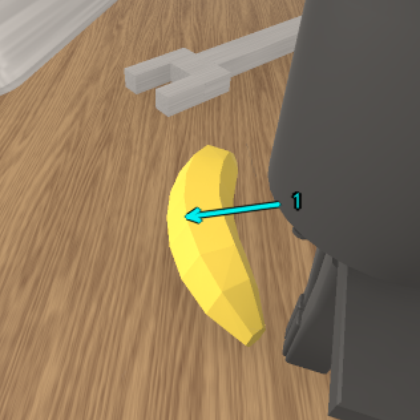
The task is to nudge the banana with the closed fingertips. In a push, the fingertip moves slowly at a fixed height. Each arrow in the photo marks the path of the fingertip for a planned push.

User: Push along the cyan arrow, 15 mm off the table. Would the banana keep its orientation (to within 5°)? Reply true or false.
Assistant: false
